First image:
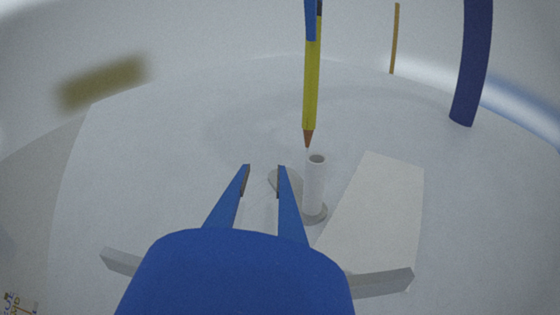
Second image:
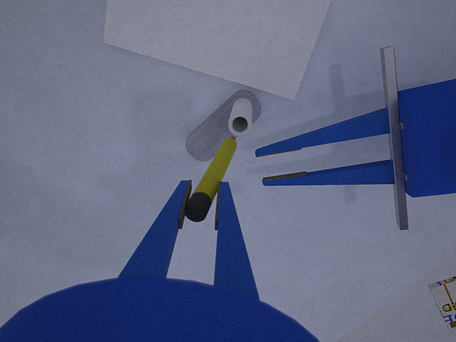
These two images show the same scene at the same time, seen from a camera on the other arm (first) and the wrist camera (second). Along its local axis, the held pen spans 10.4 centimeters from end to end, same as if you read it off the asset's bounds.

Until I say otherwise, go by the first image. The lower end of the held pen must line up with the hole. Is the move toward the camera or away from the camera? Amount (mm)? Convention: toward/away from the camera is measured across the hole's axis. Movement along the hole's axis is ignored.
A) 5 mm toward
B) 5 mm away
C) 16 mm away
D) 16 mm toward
A
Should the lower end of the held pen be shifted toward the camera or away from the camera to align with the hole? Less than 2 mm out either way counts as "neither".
toward
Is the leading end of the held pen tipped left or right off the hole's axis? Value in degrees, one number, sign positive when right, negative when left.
-1
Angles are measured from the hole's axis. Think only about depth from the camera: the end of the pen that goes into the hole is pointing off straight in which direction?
Toward the camera
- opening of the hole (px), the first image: [317, 157]
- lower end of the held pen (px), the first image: [306, 153]
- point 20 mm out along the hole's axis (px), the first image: [319, 132]
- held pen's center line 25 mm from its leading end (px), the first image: [309, 120]
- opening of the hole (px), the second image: [239, 124]
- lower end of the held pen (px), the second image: [234, 135]
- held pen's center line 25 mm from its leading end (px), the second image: [228, 147]
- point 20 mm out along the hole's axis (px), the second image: [238, 133]
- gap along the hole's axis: 0 mm
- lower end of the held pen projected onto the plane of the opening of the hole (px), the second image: [234, 135]
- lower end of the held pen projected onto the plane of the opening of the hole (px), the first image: [306, 153]
